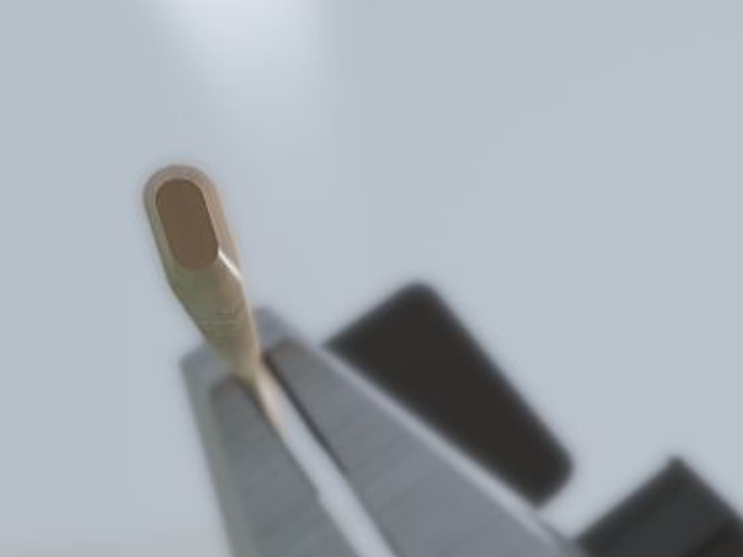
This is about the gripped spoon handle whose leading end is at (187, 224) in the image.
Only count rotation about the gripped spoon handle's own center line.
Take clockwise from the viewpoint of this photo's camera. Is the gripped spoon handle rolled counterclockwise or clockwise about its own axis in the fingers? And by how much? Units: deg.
Clockwise, 19 degrees
